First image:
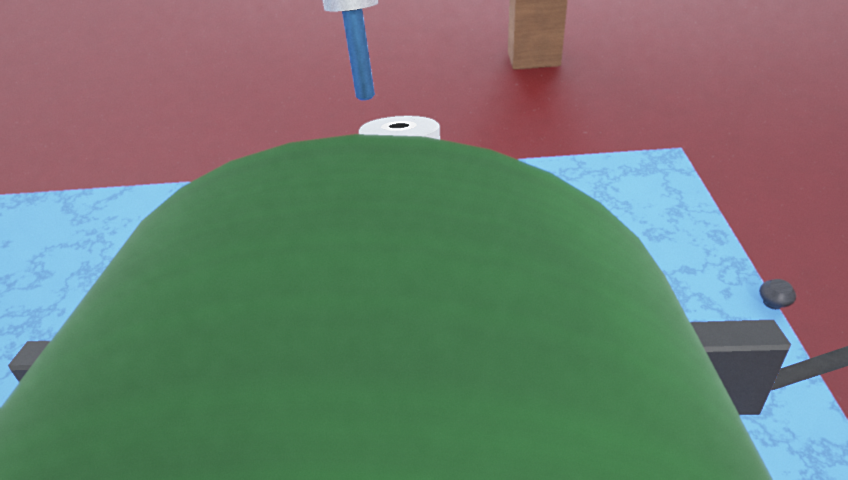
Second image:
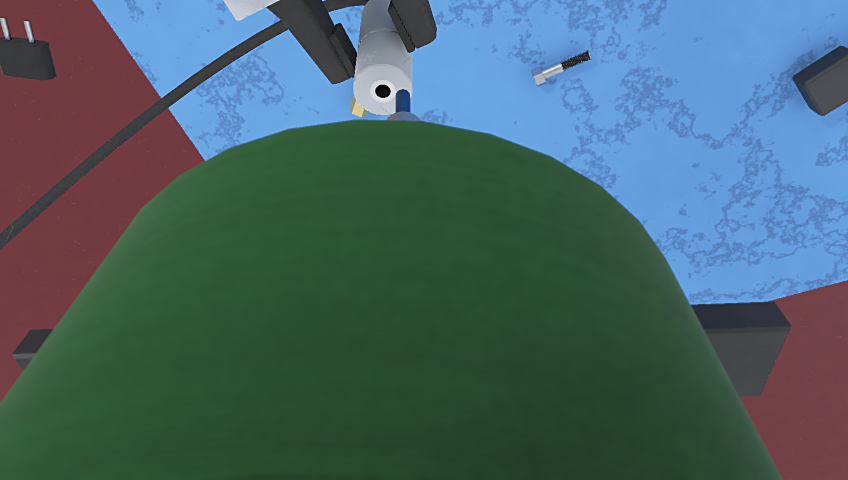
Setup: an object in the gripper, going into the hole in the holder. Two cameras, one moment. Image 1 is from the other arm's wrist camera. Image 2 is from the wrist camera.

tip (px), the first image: (365, 98)
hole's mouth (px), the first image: (399, 125)
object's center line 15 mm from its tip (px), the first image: (354, 22)
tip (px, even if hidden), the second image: (402, 94)
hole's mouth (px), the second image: (382, 91)
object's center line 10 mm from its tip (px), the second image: (403, 113)
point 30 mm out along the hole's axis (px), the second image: (379, 158)
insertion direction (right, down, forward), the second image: [-0.01, -0.74, 0.67]
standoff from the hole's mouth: 6.1 mm
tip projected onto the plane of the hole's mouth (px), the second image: (403, 82)
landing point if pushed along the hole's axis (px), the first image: (368, 127)
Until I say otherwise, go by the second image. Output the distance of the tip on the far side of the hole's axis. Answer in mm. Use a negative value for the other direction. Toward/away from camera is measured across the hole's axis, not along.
-3.2
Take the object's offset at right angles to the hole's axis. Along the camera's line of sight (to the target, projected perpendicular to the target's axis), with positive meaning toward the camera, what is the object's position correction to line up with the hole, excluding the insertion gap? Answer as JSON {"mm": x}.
{"mm": -3.2}
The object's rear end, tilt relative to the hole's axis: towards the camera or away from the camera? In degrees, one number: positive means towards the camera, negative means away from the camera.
4.9
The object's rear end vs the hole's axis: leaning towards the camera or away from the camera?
towards
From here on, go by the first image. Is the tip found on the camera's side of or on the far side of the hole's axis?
far side
